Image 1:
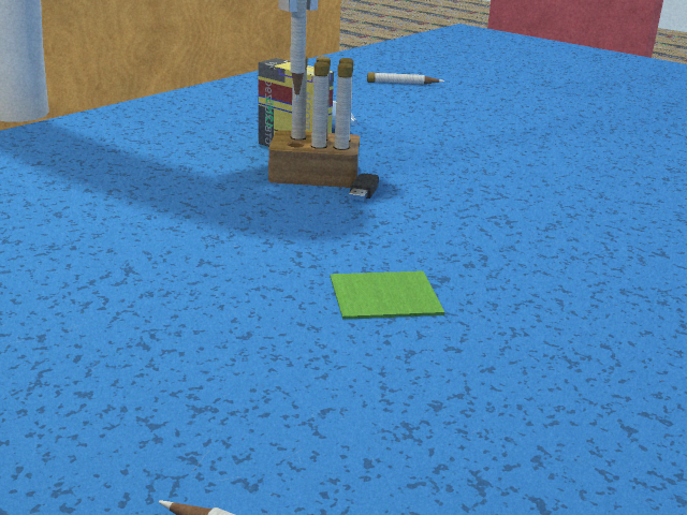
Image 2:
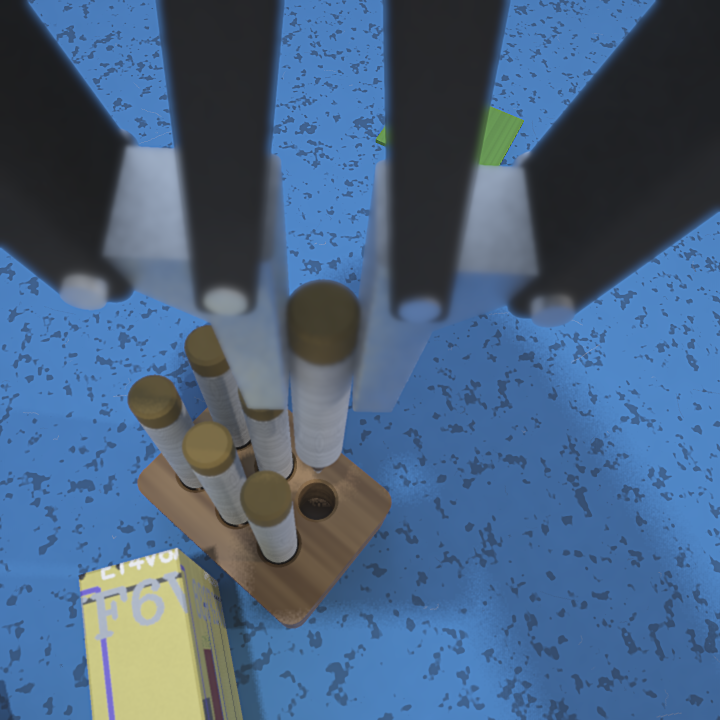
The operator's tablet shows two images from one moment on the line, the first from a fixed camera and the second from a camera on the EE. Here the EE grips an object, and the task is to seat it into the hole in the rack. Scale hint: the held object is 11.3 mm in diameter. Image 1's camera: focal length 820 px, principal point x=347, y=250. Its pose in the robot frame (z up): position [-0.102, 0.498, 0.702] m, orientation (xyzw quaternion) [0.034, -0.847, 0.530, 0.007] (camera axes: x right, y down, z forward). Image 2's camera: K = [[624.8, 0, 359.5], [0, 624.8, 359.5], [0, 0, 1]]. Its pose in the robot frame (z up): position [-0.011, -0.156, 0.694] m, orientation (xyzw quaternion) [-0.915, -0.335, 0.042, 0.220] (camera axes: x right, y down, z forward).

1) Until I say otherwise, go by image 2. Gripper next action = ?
It's lined up and straight, so push it straight in.
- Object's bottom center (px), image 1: x=297, y=101
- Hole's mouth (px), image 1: x=296, y=144
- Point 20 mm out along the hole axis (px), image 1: x=296, y=120
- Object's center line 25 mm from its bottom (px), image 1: x=297, y=69
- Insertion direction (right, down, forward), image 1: [-0.05, 0.90, 0.44]
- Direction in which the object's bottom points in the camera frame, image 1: [-0.05, 0.90, 0.44]
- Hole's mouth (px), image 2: x=316, y=500
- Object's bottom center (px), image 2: x=318, y=471
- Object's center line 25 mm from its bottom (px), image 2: x=318, y=442
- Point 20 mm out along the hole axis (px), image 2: x=317, y=484
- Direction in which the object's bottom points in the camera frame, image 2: [-0.07, 0.43, 0.90]
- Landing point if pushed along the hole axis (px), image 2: x=317, y=500
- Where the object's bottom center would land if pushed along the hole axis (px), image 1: x=296, y=144
